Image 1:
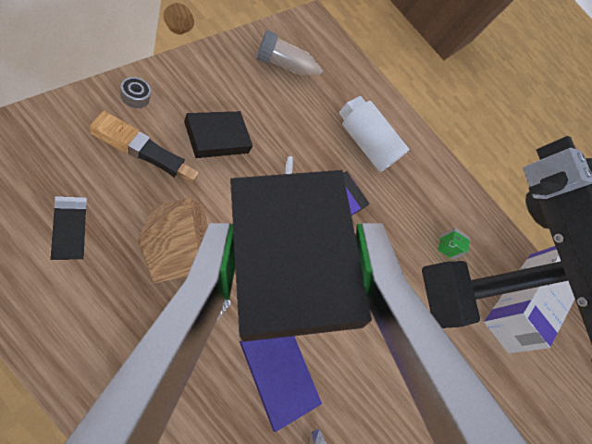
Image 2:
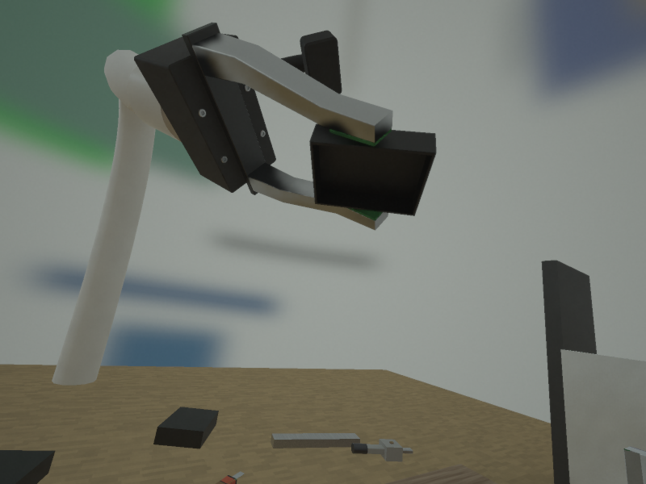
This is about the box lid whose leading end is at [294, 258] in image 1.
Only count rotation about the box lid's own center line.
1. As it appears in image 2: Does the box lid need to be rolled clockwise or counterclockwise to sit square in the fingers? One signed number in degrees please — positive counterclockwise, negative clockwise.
6.8

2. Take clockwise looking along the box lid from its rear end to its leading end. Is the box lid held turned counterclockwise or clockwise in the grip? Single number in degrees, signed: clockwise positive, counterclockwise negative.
-6.8

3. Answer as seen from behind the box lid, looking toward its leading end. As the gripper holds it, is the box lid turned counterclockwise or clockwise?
counterclockwise
